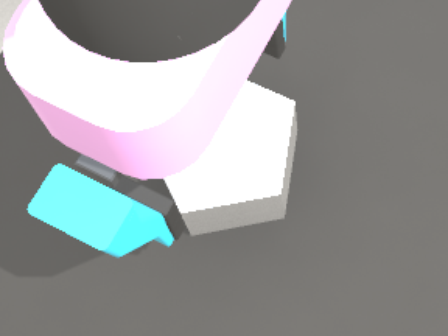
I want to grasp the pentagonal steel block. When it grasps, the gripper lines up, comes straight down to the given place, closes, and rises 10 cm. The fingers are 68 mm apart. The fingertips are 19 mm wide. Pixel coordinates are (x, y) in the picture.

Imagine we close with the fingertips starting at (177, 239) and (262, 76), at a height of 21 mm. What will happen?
It's held firmly, and lifts cleanly.
